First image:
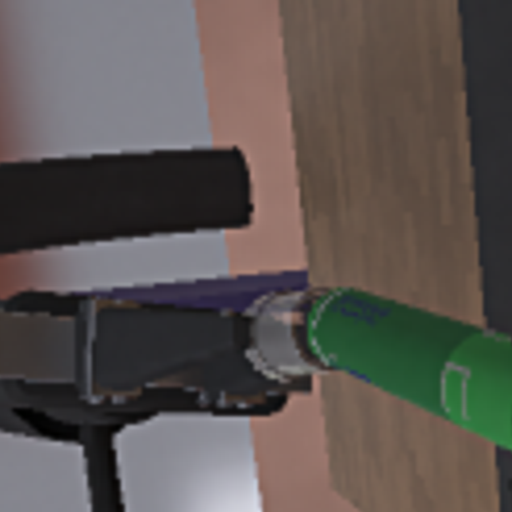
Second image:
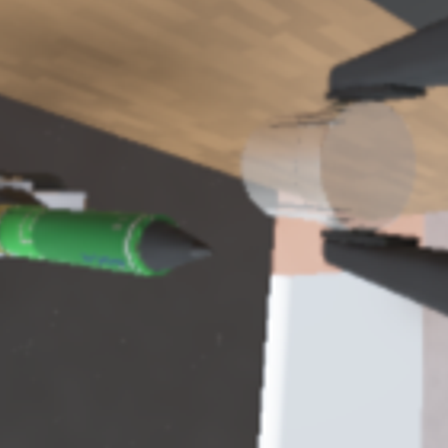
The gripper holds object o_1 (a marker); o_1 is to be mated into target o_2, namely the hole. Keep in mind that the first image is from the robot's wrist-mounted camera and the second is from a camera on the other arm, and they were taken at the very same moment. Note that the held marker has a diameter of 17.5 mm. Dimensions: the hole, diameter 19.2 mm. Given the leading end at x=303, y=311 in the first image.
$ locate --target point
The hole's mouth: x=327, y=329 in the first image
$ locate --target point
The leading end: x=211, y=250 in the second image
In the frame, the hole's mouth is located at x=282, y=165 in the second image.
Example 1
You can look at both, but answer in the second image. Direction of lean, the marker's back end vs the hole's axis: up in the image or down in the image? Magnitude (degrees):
2° down

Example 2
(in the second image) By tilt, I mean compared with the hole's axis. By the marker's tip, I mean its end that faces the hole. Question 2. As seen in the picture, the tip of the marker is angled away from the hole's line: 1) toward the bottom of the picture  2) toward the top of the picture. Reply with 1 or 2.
2

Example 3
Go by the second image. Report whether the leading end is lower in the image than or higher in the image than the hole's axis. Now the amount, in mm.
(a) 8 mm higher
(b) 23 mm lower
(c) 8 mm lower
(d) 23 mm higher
b

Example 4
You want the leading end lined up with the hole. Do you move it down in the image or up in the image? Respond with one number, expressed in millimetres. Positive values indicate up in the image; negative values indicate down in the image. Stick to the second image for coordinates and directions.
23

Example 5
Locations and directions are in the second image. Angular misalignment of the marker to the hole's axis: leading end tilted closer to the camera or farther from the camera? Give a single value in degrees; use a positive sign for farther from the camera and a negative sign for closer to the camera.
15

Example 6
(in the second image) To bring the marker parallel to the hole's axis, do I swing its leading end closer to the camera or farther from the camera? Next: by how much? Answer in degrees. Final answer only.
15° closer
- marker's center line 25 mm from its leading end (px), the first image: x=352, y=330
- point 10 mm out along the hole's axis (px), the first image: x=345, y=326
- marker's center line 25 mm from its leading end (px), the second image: x=149, y=244
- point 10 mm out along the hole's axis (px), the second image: x=258, y=165
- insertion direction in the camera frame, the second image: [0.56, 0.03, -0.83]
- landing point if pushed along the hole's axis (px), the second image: x=278, y=264
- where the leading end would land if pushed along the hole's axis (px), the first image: x=250, y=322

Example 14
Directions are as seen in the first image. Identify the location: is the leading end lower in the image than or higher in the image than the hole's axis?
higher

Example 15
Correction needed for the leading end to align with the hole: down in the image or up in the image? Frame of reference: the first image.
down
